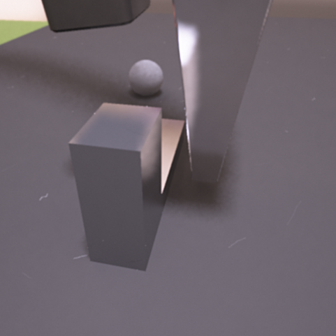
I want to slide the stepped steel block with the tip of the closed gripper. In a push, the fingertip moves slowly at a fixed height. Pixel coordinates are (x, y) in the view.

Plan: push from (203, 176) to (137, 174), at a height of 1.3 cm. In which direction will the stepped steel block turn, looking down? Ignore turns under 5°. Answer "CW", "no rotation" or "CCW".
CCW
